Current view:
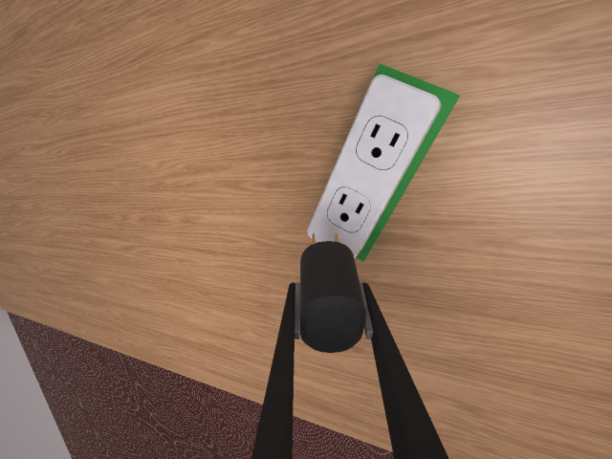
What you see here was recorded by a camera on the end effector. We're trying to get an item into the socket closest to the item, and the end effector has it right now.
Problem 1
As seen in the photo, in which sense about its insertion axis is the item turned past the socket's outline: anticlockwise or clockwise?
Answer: anticlockwise
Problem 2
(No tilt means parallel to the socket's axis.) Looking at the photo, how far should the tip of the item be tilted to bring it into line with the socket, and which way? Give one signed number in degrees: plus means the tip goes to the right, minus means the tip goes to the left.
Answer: 25.1°
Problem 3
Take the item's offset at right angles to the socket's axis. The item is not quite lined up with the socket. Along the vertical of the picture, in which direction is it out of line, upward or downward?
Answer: Downward
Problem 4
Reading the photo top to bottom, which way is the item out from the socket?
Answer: Toward the bottom
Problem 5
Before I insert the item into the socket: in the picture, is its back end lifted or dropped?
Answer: Dropped
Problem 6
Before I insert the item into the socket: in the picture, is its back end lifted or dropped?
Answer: Dropped
